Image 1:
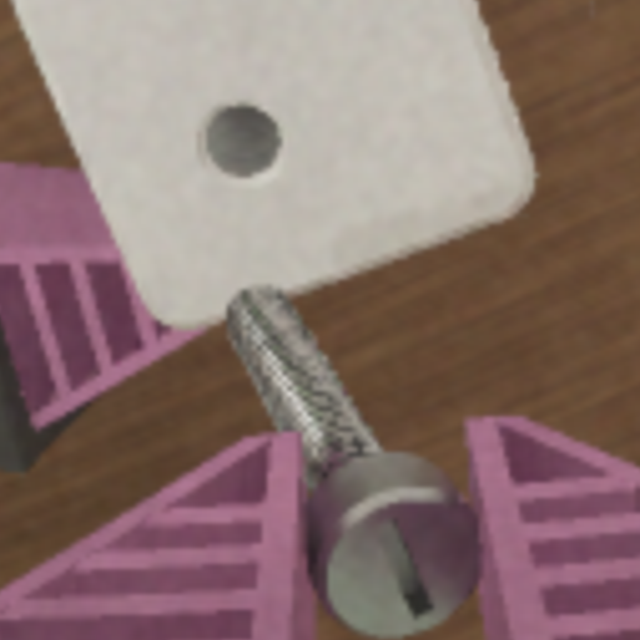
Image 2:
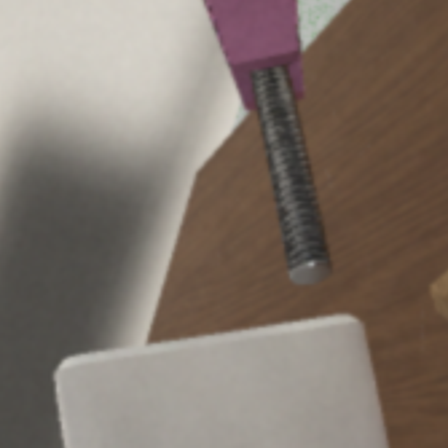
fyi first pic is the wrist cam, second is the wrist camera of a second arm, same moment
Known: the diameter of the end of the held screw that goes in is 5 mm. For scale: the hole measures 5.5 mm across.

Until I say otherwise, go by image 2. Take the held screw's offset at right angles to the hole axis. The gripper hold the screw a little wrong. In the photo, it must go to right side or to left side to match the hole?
Left side

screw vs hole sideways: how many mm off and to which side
10.7 mm, right

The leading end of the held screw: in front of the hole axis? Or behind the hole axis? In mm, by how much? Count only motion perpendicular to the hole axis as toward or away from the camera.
in front, 0.2 mm

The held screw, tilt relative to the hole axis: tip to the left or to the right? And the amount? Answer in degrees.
left, 1 degree

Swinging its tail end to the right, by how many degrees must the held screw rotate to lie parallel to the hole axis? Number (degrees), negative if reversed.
-1

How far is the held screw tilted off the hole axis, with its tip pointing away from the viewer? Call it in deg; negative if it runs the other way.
-14

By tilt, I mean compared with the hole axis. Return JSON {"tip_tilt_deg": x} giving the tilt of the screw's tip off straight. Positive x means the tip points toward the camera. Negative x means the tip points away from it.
{"tip_tilt_deg": 14}
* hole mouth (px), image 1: x=243, y=144
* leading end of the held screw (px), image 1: x=257, y=314
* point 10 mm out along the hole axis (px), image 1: x=236, y=190
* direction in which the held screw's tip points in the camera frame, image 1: [-0.27, -0.19, 0.94]
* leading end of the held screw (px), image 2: x=311, y=275
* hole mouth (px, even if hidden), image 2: x=224, y=349
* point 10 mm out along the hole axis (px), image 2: x=208, y=260
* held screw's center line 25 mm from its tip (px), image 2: x=273, y=92
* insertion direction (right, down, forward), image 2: [0.18, 0.95, -0.27]
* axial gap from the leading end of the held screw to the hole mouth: 6.1 mm
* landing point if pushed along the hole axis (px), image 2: x=323, y=329
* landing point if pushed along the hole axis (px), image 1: x=260, y=281

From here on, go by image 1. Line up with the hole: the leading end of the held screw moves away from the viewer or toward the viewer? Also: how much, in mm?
toward, 10.5 mm

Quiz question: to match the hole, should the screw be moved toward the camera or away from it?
Toward it
